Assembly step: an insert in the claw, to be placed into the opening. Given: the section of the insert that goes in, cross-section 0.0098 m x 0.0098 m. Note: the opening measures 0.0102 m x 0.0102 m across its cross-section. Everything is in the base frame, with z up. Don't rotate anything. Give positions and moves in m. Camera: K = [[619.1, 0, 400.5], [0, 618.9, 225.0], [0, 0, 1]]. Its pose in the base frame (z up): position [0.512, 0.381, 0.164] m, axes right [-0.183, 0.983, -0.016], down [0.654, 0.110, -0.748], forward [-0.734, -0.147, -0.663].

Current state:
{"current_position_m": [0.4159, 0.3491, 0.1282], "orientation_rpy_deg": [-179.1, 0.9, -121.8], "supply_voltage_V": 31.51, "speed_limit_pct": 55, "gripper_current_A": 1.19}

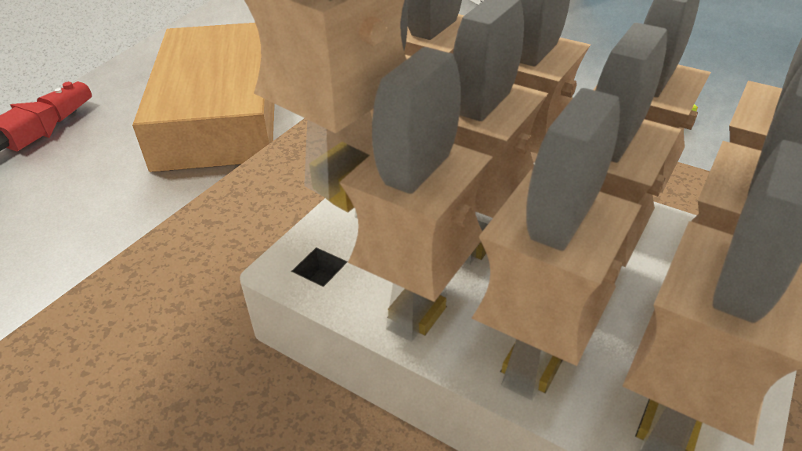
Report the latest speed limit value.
55%
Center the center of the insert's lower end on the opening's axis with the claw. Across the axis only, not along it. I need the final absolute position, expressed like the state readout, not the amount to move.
[0.4113, 0.3389, 0.1282]
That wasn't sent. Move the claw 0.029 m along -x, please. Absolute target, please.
[0.3869, 0.3491, 0.1282]
